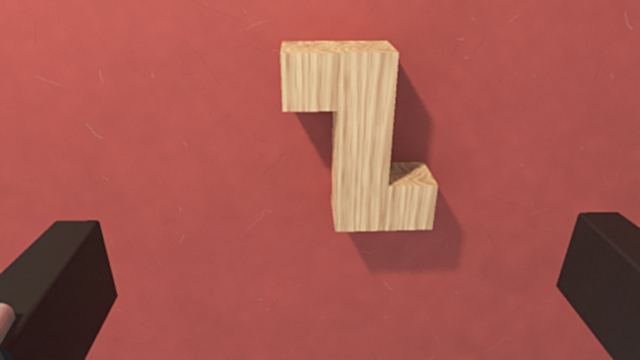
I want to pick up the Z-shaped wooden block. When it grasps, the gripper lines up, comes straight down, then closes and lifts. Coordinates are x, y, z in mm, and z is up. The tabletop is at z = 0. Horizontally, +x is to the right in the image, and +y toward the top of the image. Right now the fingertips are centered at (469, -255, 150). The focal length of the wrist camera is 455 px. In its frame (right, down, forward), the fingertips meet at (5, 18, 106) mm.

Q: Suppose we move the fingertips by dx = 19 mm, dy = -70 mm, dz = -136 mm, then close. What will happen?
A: It's held firmly, and lifts cleanly.

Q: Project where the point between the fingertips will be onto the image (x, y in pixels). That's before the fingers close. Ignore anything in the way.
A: (352, 211)

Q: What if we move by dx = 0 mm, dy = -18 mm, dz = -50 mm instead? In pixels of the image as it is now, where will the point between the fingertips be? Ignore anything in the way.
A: (328, 212)

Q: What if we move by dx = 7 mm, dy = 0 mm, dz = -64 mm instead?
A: (345, 148)

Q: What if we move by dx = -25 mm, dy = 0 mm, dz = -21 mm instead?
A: (243, 211)

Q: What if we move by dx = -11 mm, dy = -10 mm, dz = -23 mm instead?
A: (297, 235)
